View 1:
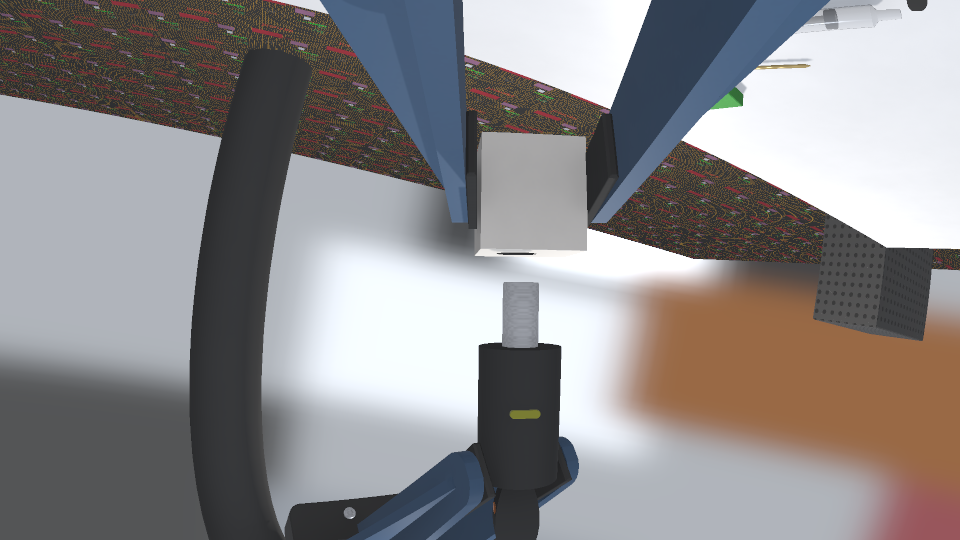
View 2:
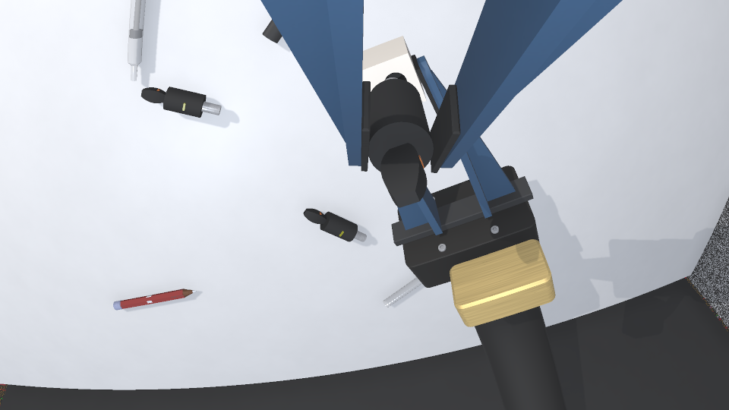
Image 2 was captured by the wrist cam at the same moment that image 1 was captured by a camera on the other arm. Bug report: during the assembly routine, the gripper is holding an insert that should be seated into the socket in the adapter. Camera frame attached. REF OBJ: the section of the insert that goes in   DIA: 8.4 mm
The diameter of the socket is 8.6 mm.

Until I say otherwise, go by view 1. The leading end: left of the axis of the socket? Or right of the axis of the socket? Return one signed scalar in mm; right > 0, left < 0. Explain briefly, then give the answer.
Leading end at [521, 282], socket at [516, 253]
Gap along the axis ≈ 6.5 mm
Pushed straight in, it lands at [521, 254]
Its miss has a component of 4.7 px right
Scale that way ≈ 4.33 px/mm
Offset = 4.7 / 4.33 = 1.1 mm
So: 1.1
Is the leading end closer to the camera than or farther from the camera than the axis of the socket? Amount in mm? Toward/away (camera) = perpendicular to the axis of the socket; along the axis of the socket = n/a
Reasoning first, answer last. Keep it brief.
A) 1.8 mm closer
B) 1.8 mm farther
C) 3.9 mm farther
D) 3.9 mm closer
View 1: leading end at [521, 282], socket at [516, 253]
View 2: leading end at [392, 86], socket at [395, 82]
Let g be the gap along the axis, d the offset away from view 1's camera, and s the offset to the right in view 1
s ≈ 1.1 mm
In view 1 it looks 6.6 mm out along the axis: 1.0 g + 0.07 d = 6.6
In view 2 it looks 1.4 mm out along the axis: 0.4 g - 0.86 d + 0.32 s = 1.4
Solving: g = 6.5 mm, d = 1.8 mm
So: B
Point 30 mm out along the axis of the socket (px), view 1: [514, 384]
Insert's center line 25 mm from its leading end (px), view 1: [519, 389]
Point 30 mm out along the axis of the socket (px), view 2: [401, 116]
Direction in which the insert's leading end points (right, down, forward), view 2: [0.01, -0.64, 0.77]
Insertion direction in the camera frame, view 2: [0.01, -0.64, 0.77]
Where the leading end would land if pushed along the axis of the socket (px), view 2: [391, 80]
